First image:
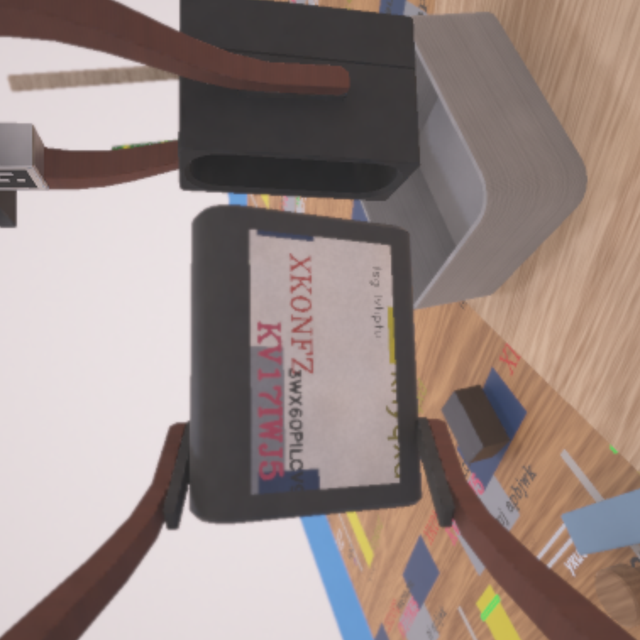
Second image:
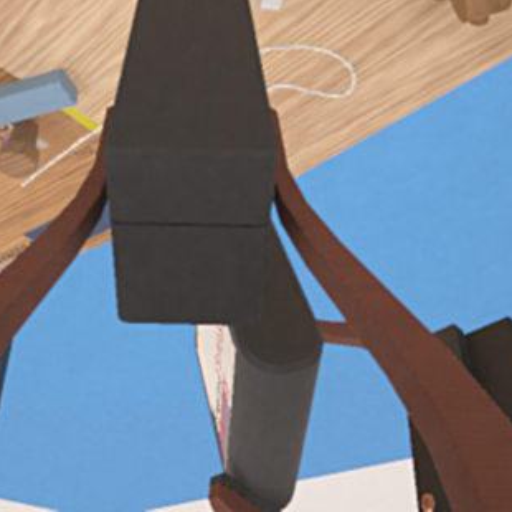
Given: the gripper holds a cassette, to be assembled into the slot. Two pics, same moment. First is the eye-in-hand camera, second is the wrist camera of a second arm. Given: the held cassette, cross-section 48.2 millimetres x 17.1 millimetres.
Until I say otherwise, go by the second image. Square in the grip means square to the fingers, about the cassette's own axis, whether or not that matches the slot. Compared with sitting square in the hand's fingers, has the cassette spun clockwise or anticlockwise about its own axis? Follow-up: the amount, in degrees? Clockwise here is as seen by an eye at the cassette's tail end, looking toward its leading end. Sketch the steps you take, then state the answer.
Across its leading end, its midline runs from [221, 266] to [284, 255]
Square in the fingers, that would run from [220, 253] to [287, 267]
So it's rolled about 25° clockwise
Answer: 25° clockwise
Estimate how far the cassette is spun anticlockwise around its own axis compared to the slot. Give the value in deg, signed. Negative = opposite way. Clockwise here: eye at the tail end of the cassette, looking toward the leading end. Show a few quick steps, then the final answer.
Across its leading end, its midline runs from [221, 266] to [284, 255]
Matched to the slot, that would run from [220, 259] to [286, 261]
So it's rolled about 13° clockwise
Answer: -13
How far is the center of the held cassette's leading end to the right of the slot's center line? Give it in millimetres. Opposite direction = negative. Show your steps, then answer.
Leading end at [253, 260], slot at [190, 201]
Gap along the axis ≈ 16.8 mm
Pushed straight in, it lands at [258, 205]
Its miss has a component of 68.2 px to the right
Scale that way ≈ 4.75 px/mm
Offset = 68.2 / 4.75 = 14.4 mm
Answer: +14.4
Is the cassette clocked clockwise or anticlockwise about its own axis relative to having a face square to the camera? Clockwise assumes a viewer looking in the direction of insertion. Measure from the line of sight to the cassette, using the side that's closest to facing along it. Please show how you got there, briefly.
Across its leading end, its midline runs from [221, 266] to [284, 255]
Square to the camera, that would run from [220, 255] to [287, 266]
So it's rolled about 22° clockwise
Answer: Clockwise
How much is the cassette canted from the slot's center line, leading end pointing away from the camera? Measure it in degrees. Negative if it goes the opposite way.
0
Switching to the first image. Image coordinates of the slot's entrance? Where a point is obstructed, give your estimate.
[294, 178]
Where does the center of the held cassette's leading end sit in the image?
[305, 226]
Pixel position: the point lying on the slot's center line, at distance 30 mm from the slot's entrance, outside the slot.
[297, 299]
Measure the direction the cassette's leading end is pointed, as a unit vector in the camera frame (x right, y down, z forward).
[-0.02, -0.99, 0.13]
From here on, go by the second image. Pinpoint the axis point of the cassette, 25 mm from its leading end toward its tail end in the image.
[247, 330]
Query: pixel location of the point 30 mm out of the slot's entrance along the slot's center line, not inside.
[189, 294]
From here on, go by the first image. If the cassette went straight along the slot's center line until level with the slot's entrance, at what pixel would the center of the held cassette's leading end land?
[303, 151]
